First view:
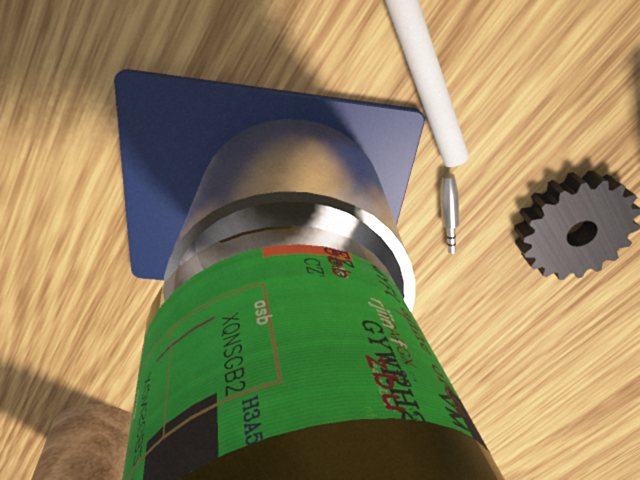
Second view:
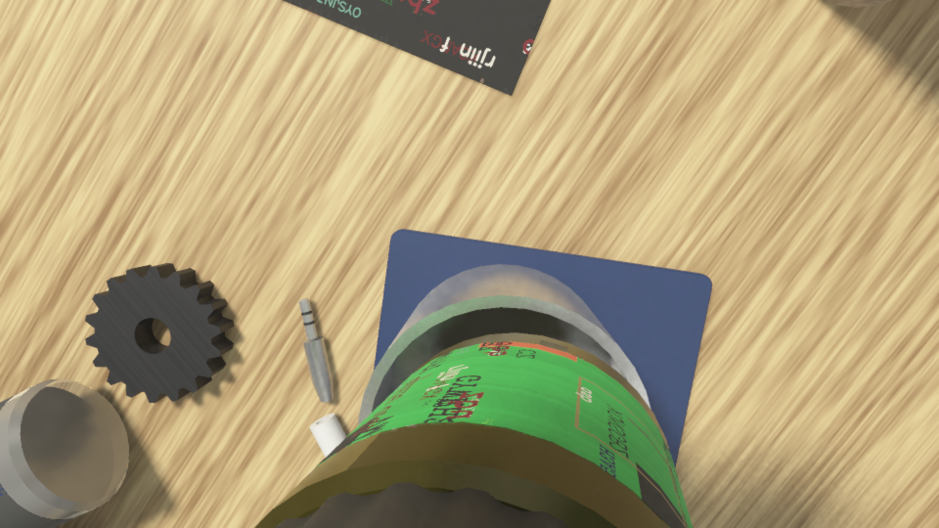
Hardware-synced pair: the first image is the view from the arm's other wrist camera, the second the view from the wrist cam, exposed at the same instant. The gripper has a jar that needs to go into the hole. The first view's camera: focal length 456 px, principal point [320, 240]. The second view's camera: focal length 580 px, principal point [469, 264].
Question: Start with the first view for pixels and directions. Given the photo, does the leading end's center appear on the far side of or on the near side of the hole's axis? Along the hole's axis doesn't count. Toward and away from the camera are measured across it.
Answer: Near side
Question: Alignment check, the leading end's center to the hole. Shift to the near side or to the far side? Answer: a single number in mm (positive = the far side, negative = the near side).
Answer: 1.9
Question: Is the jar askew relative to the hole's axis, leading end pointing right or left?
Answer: Left
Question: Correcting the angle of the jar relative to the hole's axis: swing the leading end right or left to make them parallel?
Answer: Right
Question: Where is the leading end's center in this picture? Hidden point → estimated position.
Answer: [277, 328]
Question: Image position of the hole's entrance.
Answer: [290, 303]
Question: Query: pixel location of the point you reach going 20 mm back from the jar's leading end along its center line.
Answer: [290, 391]
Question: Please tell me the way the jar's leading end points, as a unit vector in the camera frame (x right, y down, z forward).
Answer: [-0.21, -0.53, 0.82]
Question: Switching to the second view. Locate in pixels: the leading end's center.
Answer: [519, 474]
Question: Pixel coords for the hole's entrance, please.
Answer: [504, 441]
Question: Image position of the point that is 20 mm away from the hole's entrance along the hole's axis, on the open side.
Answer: [505, 484]
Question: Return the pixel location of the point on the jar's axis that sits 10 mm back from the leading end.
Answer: [513, 498]
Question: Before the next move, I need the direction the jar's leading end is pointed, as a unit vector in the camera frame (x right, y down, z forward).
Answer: [0.21, -0.11, 0.97]
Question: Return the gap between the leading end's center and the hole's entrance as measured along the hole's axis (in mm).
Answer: 12.0
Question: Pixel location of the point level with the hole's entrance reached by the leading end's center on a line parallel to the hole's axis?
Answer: [517, 450]
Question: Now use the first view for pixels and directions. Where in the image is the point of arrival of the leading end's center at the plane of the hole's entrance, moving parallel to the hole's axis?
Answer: [279, 297]
